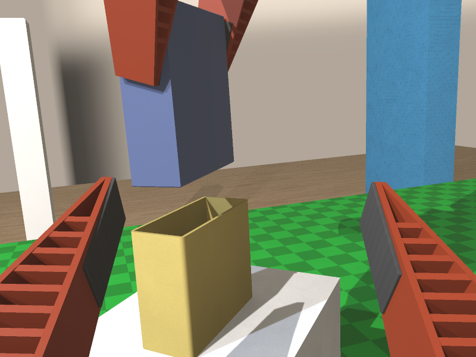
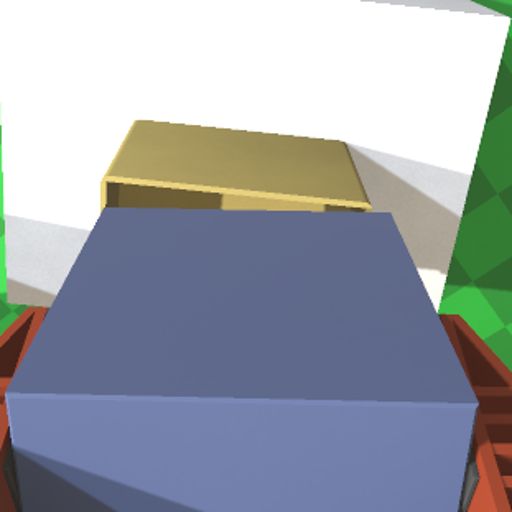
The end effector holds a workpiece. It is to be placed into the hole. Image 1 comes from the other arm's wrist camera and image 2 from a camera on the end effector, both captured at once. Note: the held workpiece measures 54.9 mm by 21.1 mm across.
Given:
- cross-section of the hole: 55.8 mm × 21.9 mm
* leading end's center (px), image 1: [188, 173]
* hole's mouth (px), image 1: [195, 213]
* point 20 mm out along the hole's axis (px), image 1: [192, 168]
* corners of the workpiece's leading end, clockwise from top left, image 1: [133, 186], [195, 162], [232, 162], [180, 187]
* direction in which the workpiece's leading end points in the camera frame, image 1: [0.07, 0.98, 0.20]
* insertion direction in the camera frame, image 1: [0.05, 0.98, 0.20]
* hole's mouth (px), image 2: [232, 242]
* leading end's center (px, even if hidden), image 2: [245, 259]
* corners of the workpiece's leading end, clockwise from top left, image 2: [106, 208], [387, 213], [378, 308], [112, 302]
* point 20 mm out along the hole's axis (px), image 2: [229, 281]
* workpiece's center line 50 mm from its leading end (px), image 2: [241, 397]
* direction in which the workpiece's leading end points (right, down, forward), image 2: [0.03, -0.44, 0.90]
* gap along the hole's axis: 17.1 mm
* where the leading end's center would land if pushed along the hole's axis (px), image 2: [246, 228]
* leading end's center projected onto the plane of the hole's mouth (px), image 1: [191, 211]
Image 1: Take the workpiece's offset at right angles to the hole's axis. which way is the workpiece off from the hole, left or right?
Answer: left
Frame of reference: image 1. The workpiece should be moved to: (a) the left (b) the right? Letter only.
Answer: b
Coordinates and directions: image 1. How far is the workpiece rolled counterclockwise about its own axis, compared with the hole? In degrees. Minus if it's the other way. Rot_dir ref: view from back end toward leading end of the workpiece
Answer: 5
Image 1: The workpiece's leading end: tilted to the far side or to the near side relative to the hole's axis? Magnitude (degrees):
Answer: 0°
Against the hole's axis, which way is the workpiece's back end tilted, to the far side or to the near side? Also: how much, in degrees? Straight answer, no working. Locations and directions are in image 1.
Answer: 0°
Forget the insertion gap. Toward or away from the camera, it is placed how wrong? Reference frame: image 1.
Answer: Too far away from the camera
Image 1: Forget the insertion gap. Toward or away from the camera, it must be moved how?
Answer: Toward the camera
